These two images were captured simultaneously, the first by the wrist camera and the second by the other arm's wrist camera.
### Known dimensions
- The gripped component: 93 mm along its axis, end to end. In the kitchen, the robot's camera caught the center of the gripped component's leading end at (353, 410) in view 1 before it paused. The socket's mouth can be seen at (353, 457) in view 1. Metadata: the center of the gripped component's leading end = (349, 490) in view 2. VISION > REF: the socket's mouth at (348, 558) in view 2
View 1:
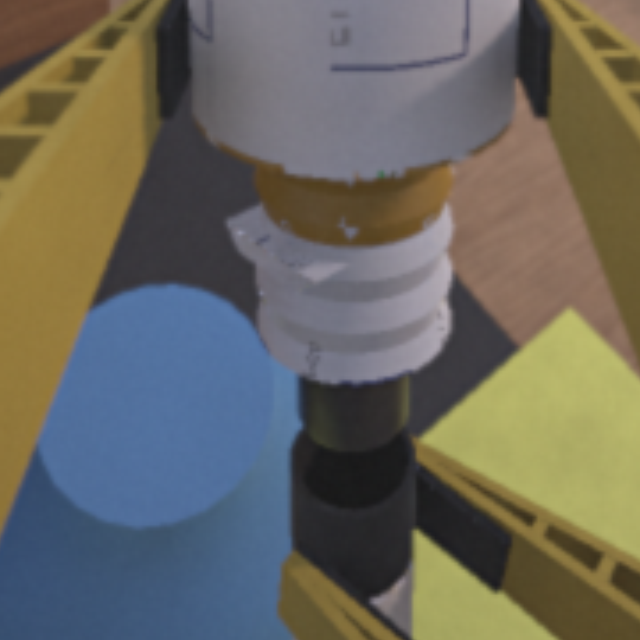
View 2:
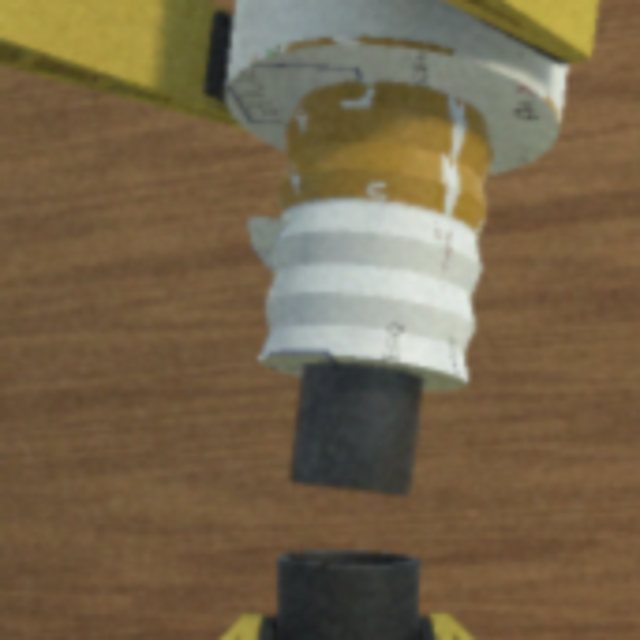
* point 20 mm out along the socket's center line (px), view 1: (353, 363)
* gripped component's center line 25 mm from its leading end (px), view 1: (353, 274)
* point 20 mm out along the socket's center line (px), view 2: (351, 425)
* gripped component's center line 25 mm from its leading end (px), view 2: (368, 325)
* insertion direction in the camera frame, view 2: [-0.02, 1.00, 0.08]
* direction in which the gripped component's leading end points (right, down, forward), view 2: [-0.11, 0.99, 0.00]
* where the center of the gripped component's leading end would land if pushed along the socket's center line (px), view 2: (348, 558)
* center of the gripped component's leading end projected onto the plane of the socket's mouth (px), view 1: (353, 457)

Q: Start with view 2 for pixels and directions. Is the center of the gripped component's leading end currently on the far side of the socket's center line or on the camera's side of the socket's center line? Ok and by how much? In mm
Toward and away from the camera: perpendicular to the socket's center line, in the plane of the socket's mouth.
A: 0.0 mm

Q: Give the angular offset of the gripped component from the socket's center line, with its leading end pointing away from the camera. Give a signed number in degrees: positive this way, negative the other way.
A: -4

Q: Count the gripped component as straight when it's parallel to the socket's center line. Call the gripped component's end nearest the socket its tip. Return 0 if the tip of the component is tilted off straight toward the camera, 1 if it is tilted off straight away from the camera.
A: 0

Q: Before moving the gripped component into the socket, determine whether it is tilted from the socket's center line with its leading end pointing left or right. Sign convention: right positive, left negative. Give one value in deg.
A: -5
